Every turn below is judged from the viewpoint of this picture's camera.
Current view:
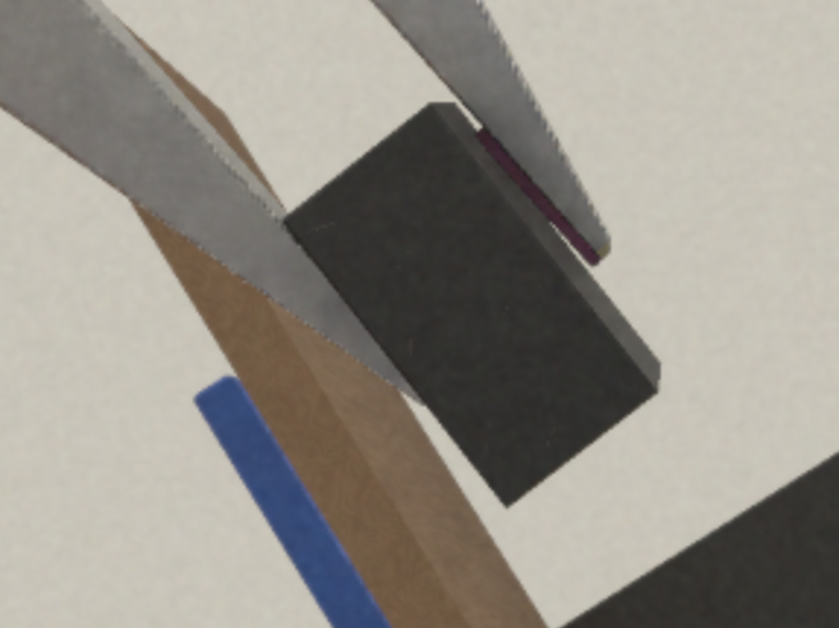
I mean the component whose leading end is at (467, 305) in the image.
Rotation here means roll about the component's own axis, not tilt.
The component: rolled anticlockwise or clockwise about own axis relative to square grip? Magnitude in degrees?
clockwise, 3°
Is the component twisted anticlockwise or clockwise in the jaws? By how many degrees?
clockwise, 3°
